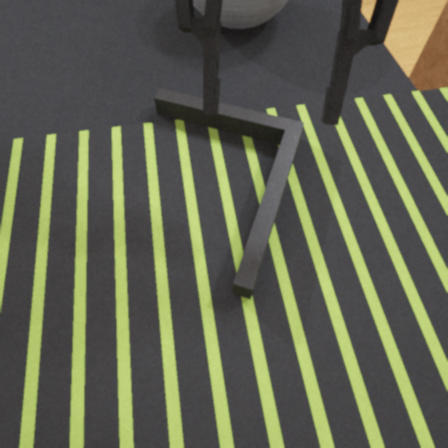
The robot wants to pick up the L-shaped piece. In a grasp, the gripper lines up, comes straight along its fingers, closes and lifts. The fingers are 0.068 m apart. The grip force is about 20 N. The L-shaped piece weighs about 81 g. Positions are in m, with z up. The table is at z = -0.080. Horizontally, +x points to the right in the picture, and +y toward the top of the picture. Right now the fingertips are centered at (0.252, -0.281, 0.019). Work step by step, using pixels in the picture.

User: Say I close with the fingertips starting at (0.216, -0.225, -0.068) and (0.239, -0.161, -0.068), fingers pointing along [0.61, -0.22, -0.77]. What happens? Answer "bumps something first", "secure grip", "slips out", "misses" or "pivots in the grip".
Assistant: Open fingertips: (216, 143) and (240, 94)
Their height above the table: 0.012 m
Way in: clear.
The fingers overlap it by 0.019 m from their tips.
Width at the pads: 0.014 m
Once gripped, the pads press on it head-on.
Weight: about 81 g
Center of mass: (247, 161)
The pads can hold that.
Answer: secure grip
